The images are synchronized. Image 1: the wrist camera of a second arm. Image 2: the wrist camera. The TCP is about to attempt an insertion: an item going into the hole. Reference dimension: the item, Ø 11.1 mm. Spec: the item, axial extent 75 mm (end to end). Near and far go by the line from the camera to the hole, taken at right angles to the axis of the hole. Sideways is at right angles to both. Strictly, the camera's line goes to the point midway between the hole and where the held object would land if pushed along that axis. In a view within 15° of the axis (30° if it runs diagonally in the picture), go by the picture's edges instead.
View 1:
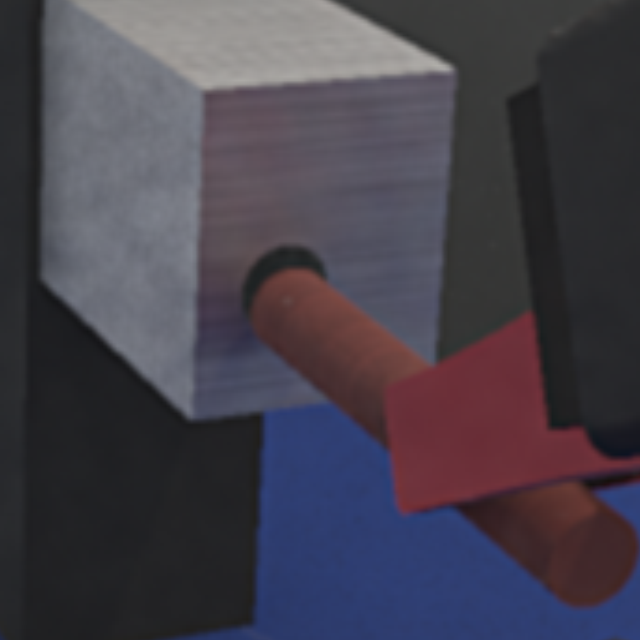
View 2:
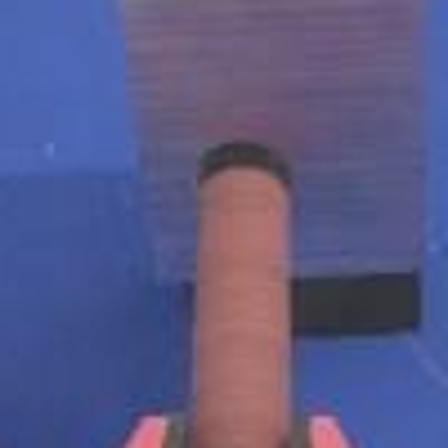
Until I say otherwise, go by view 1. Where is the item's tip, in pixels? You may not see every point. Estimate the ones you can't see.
[290, 309]

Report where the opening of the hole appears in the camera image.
[284, 290]

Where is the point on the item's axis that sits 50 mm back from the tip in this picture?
[477, 464]

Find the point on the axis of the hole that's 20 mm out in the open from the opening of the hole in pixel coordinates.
[353, 343]

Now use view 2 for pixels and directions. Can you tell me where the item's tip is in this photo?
[243, 202]

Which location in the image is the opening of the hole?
[242, 180]

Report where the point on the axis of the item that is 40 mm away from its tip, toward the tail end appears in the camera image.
[240, 439]

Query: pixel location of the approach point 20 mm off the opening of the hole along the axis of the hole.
[240, 287]

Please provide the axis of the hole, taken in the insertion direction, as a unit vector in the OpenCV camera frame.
[0.00, -0.61, 0.79]

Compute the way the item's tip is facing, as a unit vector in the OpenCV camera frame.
[0.00, -0.62, 0.78]

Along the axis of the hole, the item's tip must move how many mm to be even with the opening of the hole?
1.8 mm

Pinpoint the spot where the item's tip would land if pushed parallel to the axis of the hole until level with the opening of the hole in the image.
[243, 193]

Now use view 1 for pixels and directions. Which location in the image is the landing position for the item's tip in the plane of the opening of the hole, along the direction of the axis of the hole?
[284, 305]

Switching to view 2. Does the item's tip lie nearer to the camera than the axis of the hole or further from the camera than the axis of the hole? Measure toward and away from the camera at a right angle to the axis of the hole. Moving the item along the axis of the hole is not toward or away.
Further

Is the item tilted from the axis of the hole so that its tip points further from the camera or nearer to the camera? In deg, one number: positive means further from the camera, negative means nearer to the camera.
-1

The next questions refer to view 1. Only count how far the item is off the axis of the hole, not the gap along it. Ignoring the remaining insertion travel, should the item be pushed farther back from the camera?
No.

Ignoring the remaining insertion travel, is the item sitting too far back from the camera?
Yes.
